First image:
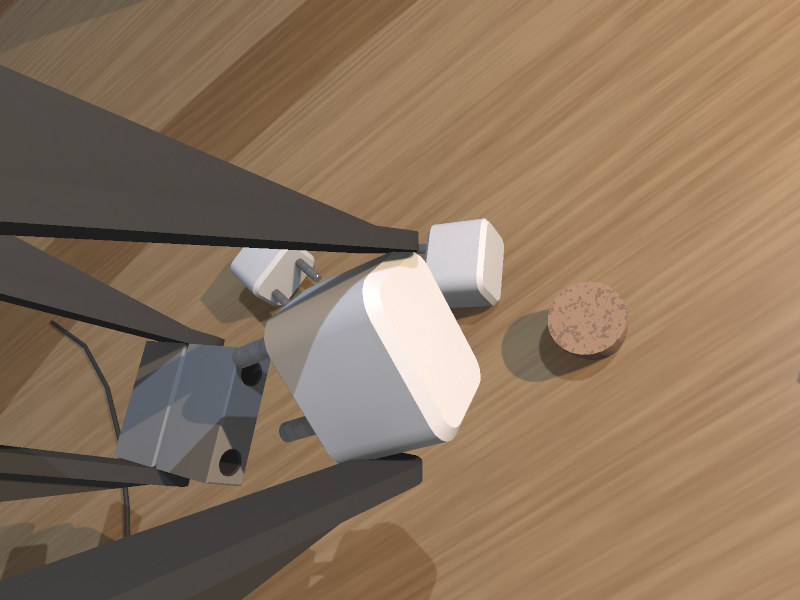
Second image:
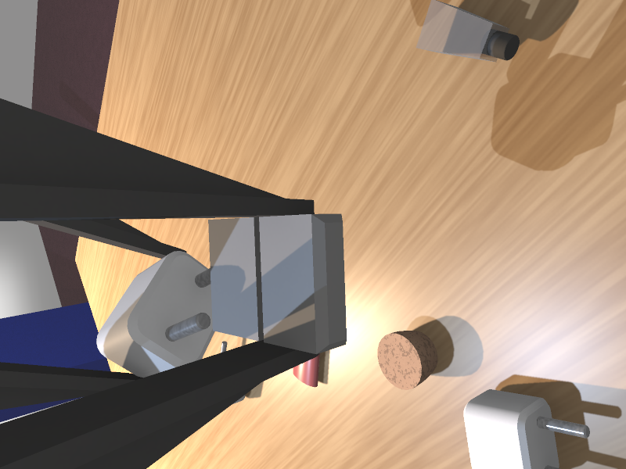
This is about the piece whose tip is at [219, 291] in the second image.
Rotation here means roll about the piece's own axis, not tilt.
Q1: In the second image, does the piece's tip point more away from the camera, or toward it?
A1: Toward
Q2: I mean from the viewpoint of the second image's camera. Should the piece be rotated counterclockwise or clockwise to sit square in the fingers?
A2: Counterclockwise
